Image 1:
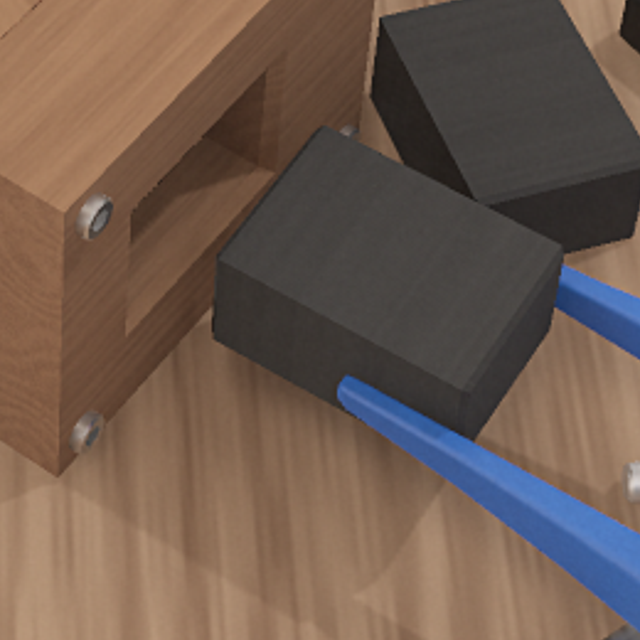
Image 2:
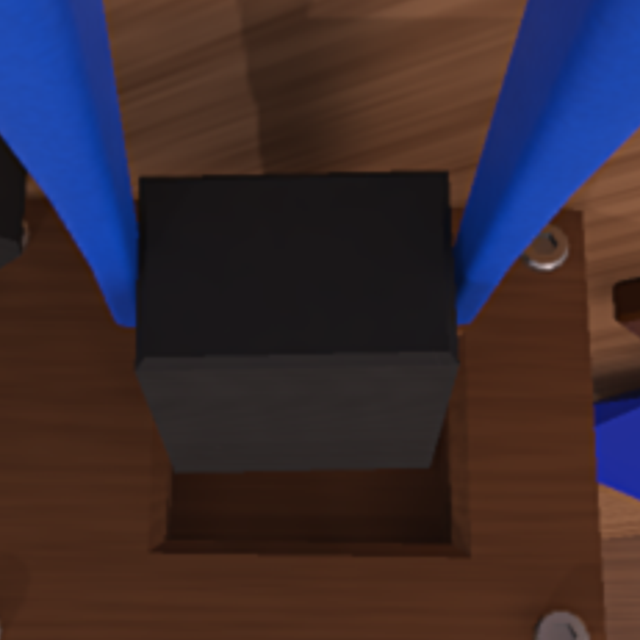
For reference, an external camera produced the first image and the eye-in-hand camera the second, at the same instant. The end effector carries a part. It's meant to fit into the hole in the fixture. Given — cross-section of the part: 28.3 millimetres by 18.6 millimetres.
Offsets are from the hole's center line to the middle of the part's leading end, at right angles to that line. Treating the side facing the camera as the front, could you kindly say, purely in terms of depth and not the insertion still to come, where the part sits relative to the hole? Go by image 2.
Behind it
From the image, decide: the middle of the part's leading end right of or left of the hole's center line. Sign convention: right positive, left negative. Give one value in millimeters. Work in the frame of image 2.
-1.9
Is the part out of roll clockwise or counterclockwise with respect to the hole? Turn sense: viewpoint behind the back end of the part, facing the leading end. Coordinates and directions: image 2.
Counterclockwise
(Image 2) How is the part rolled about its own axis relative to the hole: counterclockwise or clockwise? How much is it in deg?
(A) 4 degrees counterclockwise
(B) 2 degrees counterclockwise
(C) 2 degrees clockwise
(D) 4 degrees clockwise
B
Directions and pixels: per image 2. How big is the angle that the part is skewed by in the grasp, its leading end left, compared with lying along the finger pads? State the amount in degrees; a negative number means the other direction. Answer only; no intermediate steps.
-3
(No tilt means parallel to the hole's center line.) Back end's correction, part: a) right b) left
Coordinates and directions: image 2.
a
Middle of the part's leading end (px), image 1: (263, 228)
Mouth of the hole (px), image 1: (206, 191)
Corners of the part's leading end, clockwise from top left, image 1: (315, 130), (308, 203), (211, 328), (216, 255)
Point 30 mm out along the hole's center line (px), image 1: (386, 296)
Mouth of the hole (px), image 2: (310, 438)
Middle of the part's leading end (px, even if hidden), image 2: (300, 392)
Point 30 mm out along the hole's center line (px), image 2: (323, 361)
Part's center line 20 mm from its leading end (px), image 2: (298, 335)
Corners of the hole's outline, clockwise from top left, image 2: (171, 339), (449, 345), (454, 541), (164, 537)
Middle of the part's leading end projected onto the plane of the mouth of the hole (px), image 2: (298, 413)
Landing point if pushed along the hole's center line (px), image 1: (211, 198)
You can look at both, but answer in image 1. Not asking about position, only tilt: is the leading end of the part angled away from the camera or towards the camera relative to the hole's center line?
Towards
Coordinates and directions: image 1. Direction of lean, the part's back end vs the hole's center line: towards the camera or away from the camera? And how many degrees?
2 degrees away
